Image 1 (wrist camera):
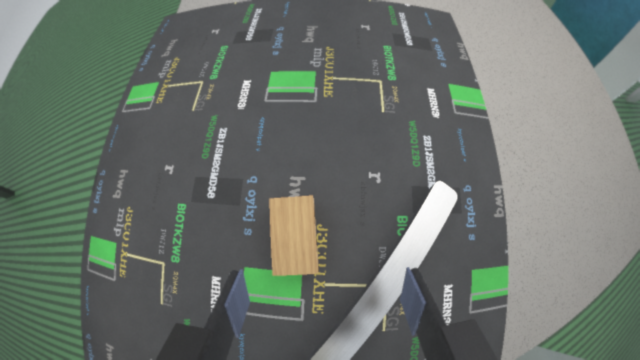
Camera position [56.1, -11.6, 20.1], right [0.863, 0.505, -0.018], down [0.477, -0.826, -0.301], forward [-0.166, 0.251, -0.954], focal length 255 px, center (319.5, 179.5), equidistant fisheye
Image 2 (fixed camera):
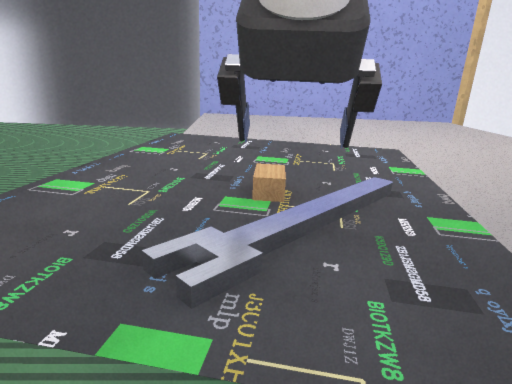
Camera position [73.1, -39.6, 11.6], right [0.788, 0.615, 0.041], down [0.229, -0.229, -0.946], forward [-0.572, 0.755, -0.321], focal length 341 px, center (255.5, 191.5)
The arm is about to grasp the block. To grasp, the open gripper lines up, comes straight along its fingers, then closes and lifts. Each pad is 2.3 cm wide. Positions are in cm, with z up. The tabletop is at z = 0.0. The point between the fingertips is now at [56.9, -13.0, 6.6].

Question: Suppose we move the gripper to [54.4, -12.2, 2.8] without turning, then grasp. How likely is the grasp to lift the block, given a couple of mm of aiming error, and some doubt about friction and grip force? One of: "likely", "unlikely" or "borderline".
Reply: borderline
